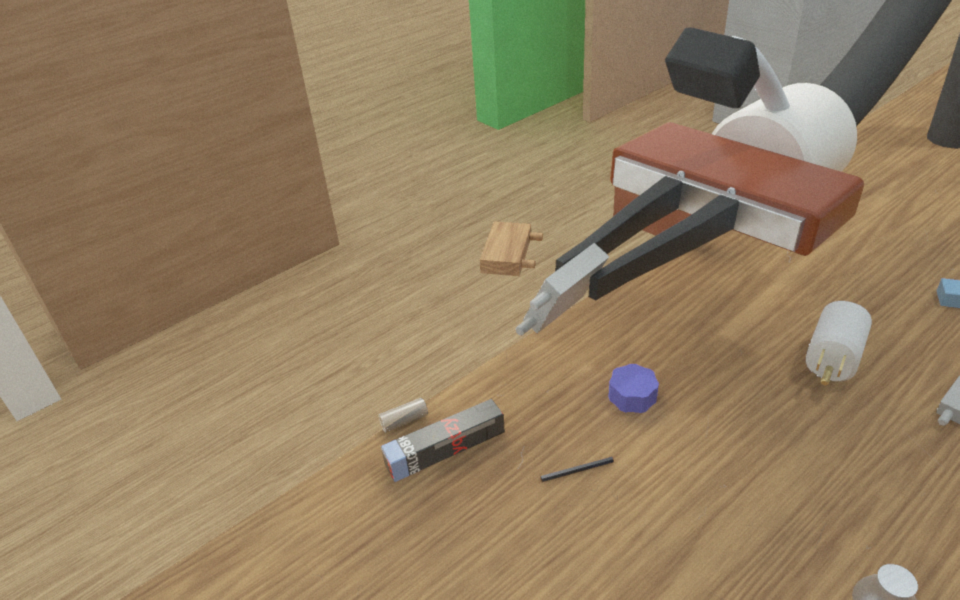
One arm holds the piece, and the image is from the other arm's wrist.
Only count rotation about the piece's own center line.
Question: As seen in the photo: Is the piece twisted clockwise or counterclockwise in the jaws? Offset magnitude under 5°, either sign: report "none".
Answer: Clockwise
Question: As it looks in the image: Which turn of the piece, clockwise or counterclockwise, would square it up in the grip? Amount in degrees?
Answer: Counterclockwise, 25°
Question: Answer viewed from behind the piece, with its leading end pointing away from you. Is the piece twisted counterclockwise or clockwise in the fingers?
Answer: Counterclockwise
